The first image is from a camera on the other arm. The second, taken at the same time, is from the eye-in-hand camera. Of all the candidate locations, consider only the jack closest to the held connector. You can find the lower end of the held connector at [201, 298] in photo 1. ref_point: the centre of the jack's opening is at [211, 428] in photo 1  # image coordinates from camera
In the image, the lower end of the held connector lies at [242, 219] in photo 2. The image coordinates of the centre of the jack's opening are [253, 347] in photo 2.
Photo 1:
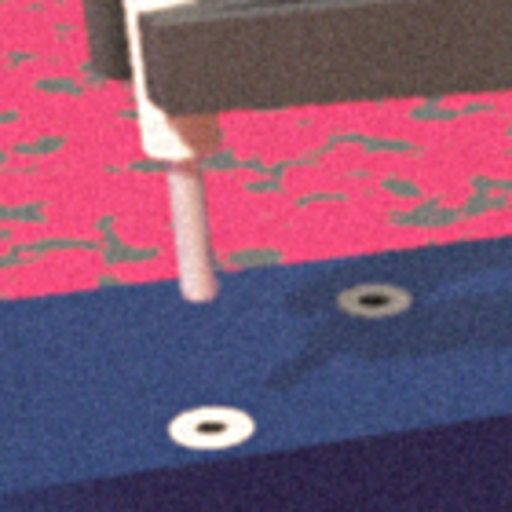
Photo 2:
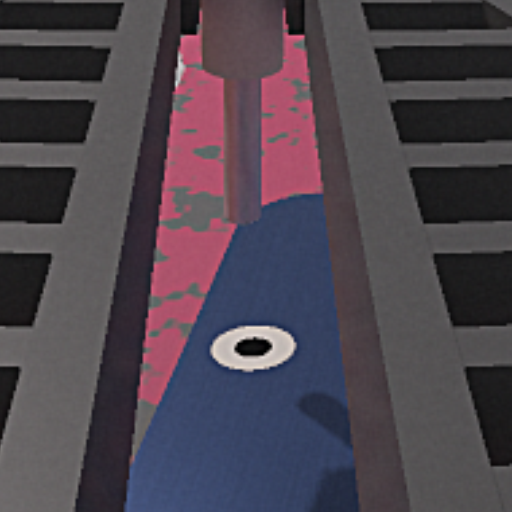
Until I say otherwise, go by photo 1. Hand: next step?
Swing the held connector's upper end 3.8 degrees towards the camera, pivoting on its leading end. Then push it straight in.

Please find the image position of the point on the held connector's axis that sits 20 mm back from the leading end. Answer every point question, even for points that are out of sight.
[181, 128]

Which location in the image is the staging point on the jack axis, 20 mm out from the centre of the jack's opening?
[198, 271]

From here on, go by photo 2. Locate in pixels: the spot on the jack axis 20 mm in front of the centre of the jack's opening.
[240, 192]

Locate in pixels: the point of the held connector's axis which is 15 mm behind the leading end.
[242, 91]

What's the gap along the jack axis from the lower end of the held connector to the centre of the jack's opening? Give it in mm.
17 mm

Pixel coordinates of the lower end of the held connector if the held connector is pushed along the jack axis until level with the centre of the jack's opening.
[253, 348]

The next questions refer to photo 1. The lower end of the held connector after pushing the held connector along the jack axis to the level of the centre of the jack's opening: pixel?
[212, 427]

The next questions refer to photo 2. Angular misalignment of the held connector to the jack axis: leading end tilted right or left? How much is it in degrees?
4.1 degrees left

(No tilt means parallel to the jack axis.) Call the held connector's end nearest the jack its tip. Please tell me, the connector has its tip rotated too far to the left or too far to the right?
Too far to the left.
